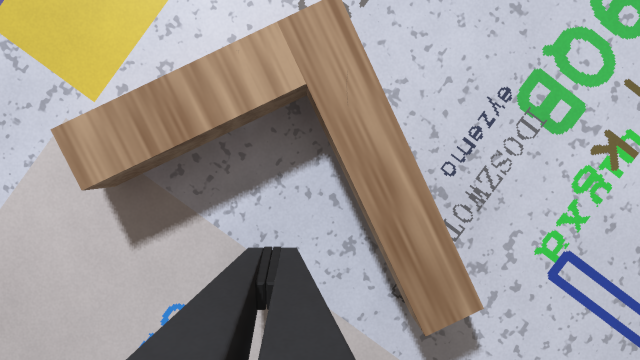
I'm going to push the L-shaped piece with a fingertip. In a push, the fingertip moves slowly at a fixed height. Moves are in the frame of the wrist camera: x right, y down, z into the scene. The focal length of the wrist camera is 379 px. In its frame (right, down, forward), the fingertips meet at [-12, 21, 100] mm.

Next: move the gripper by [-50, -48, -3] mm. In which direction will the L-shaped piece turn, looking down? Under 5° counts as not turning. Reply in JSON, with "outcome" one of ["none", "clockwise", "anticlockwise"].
{"outcome": "clockwise"}

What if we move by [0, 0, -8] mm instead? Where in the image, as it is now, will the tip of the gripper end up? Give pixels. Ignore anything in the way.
[269, 264]

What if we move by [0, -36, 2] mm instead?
[274, 125]
